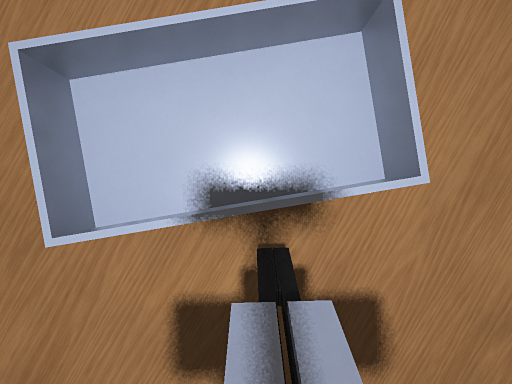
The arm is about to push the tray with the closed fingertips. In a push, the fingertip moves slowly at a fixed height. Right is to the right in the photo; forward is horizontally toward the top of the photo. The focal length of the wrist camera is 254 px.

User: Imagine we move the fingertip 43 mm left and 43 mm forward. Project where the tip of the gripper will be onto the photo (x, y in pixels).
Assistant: (199, 180)

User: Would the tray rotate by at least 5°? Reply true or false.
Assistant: true
